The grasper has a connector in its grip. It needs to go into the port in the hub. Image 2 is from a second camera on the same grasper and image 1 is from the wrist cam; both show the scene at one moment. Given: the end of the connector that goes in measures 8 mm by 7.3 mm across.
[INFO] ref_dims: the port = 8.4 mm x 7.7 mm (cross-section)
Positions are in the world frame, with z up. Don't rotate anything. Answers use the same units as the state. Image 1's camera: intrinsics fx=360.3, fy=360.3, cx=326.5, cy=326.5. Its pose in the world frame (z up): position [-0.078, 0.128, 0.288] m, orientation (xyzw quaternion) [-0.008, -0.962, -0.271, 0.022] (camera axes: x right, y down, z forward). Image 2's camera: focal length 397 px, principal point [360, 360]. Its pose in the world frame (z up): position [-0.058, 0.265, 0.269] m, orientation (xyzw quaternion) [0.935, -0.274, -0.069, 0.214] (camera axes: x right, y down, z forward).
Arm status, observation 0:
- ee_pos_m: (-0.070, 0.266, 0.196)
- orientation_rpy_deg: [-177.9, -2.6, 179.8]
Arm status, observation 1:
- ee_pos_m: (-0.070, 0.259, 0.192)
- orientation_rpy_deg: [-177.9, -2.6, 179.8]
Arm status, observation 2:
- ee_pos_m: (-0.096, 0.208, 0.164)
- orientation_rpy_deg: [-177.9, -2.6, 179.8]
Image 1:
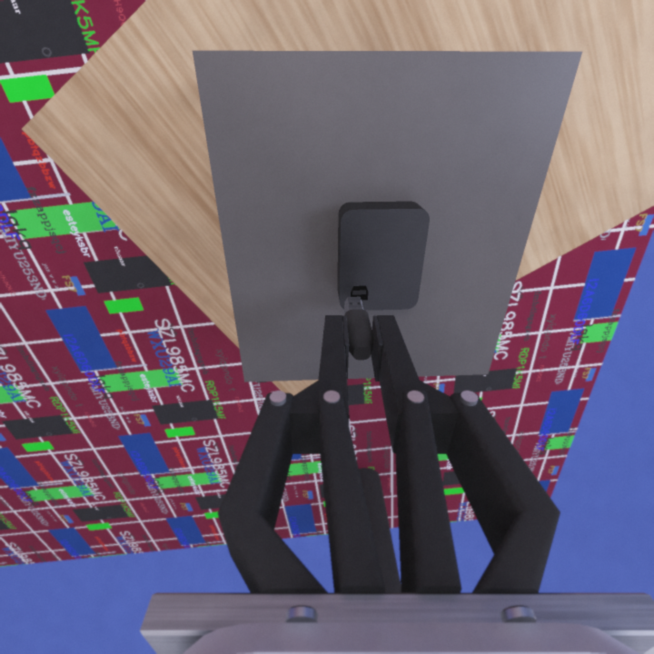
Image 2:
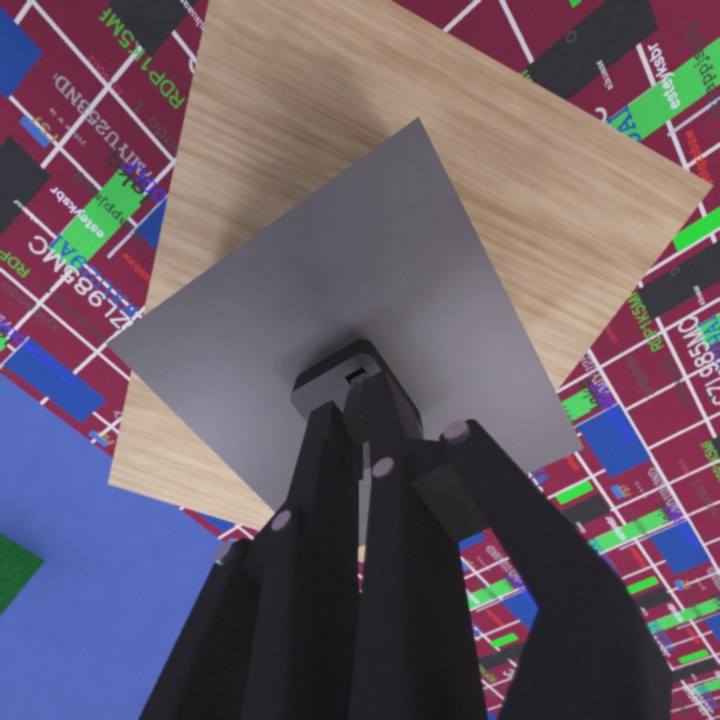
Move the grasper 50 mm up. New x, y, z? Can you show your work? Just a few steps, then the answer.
Now at (-0.096, 0.208, 0.164)
Move by (0.000, 0.000, 0.050)
x: -0.096 + 0.000 = -0.096
y: 0.208 + 0.000 = 0.208
z: 0.164 + 0.050 = 0.214
So: (-0.096, 0.208, 0.214)
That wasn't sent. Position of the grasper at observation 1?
(-0.070, 0.259, 0.192)
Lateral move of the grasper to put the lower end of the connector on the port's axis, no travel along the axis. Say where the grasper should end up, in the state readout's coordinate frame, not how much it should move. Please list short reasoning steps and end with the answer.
Now at (-0.096, 0.208, 0.164)
Move by (-0.004, -0.001, 0.000)
x: -0.096 - 0.004 = -0.100
y: 0.208 - 0.001 = 0.207
z: 0.164 + 0.000 = 0.164
So: (-0.100, 0.207, 0.164)
